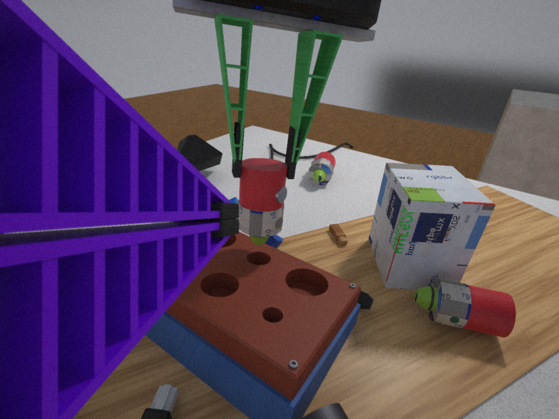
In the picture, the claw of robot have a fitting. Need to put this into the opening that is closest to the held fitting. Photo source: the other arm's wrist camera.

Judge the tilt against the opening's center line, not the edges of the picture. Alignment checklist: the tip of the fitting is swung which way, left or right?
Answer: right
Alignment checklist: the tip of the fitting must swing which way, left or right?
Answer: left
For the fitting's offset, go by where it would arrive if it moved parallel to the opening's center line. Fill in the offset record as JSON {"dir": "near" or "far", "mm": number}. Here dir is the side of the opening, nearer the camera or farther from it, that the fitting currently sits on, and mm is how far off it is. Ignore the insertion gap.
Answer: {"dir": "far", "mm": 5.3}
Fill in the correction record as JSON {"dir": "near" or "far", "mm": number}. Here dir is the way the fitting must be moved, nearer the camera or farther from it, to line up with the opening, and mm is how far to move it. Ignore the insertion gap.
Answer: {"dir": "near", "mm": 5.3}
